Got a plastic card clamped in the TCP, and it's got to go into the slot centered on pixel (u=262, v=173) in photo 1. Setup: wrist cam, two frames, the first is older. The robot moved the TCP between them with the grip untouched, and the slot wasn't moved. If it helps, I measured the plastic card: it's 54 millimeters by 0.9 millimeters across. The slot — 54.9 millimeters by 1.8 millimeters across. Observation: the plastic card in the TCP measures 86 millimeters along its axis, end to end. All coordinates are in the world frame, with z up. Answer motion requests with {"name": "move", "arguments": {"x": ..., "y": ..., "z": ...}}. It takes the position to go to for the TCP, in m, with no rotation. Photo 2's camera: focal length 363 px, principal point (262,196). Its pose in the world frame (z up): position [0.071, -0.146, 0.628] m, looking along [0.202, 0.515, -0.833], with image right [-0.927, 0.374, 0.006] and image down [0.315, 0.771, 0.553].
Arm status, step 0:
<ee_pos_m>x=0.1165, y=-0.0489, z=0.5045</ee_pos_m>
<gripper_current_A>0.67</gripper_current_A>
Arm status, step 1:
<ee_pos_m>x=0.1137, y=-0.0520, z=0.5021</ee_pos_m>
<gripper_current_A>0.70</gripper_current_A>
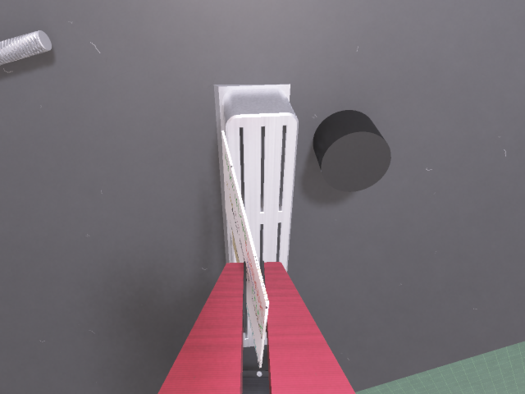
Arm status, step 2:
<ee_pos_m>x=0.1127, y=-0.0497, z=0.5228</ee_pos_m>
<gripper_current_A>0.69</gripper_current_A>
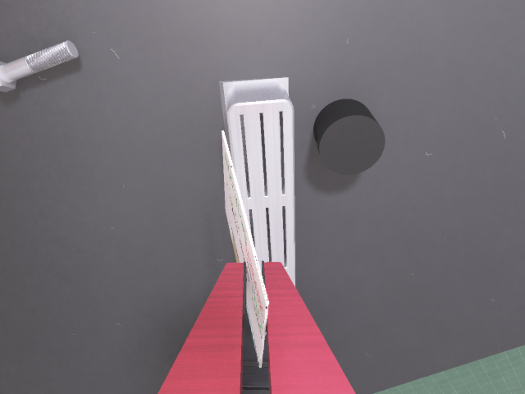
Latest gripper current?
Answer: 0.69 A
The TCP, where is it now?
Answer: x=0.1127, y=-0.0497, z=0.5228
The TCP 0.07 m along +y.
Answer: {"name": "move", "arguments": {"x": 0.1127, "y": 0.0203, "z": 0.5228}}
